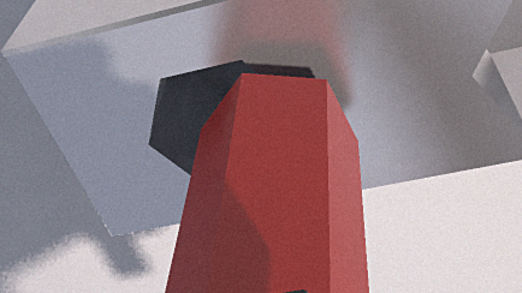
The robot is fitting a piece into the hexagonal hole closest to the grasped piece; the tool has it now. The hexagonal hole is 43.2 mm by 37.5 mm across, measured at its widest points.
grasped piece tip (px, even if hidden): (279, 132)
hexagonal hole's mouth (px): (222, 128)
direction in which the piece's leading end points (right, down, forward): [0.06, -0.68, 0.73]
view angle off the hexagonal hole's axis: 35.3°
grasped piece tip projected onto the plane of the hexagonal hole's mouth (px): (280, 116)
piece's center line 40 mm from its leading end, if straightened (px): (278, 242)

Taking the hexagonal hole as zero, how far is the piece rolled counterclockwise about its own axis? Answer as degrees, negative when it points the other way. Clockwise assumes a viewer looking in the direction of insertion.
-18.2

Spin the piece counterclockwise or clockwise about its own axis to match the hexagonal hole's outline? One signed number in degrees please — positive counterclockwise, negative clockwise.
18.2

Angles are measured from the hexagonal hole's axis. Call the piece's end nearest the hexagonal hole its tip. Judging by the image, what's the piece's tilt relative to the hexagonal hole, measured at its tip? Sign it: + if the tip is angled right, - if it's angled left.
1.8°

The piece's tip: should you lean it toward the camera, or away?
away

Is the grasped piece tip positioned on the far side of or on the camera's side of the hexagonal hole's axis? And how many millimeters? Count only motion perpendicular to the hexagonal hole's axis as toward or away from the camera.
camera's side, 6 mm
